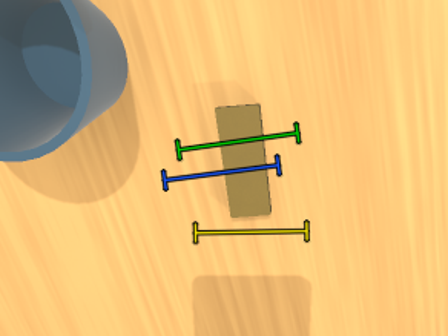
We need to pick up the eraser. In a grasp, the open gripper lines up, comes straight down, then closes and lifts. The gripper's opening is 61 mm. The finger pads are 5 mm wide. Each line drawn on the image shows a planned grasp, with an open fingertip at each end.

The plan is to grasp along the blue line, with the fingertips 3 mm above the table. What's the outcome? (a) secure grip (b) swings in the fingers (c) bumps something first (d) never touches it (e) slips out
a
